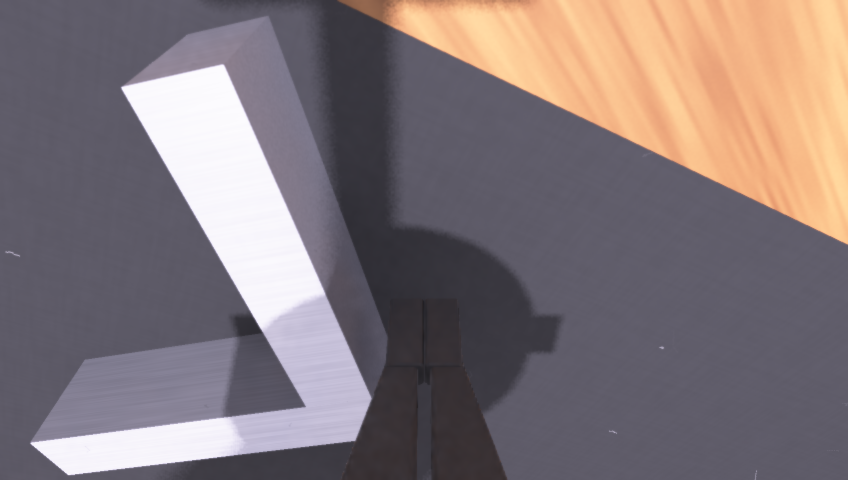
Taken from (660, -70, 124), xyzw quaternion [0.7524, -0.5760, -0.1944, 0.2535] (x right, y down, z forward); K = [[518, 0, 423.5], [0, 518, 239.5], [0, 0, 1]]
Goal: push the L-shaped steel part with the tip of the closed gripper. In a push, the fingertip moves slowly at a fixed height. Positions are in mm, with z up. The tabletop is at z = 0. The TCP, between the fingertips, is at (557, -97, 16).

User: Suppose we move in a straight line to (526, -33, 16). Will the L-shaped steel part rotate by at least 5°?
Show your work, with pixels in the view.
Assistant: The push goes from (424, 308) to (195, 339).
In the view, it goes mostly left.
The center of mass is at (250, 331).
The push's line passes through the center of mass.
Pushing left, through the center of mass, slides it with almost no turn.
Answer: No.

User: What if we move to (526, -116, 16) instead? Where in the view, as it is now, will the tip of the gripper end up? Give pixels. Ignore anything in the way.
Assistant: (455, 383)
